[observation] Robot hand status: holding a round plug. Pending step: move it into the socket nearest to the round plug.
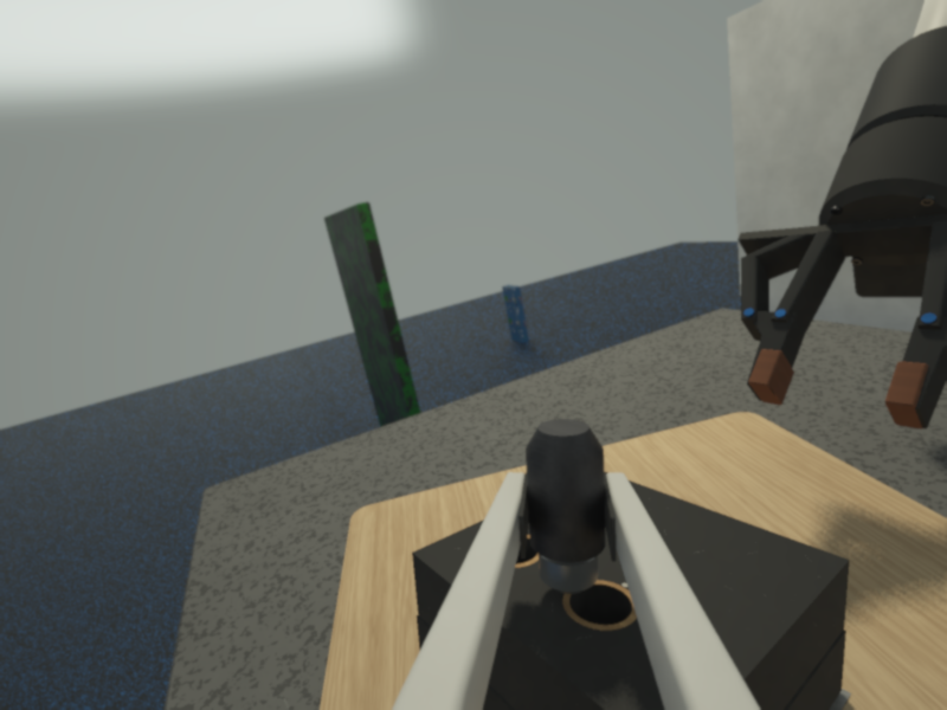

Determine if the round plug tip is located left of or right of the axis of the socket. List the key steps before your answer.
Tip at (568, 580), socket at (600, 603)
Gap along the axis ≈ 5.0 mm
Pushed straight in, it lands at (569, 594)
Its miss has a component of 31.2 px left
Scale that way ≈ 3.26 px/mm
Offset = 31.2 / 3.26 = 9.6 mm
Final answer: Left

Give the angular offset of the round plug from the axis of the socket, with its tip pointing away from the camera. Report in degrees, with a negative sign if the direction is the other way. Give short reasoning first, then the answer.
If it were straight, the round plug would be seen about 55° from end-on
It's seen about 55° from end-on
Its tail end leans 55 - 55 = 0°
Final answer: 0

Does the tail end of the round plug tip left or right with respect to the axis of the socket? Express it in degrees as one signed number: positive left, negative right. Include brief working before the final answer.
Tip at (568, 580)
50 mm back along its center line: (563, 430)
If it were straight, that would be at (563, 430)
The difference has a component of 0.0 px left
At about 3.39 px/mm, that's 0.0 / 3.39 = 0.0 mm
Its tail end leans asin(0.0 / 50) = 0° that way
Final answer: 0

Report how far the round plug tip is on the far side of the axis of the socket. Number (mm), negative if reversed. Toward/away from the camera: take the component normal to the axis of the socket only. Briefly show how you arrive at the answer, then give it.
Tip at (568, 580), socket at (600, 603)
Gap along the axis ≈ 5.0 mm
Pushed straight in, it lands at (569, 594)
Its miss has a component of 6.4 px away from the camera
Scale that way ≈ 2.1 px/mm
Offset = 6.4 / 2.1 = 3.0 mm
Final answer: 3.0

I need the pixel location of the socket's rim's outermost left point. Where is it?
(569, 601)

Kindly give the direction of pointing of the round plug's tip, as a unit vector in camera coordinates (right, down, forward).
[0.06, 0.98, 0.18]

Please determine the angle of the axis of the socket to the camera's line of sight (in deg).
53°
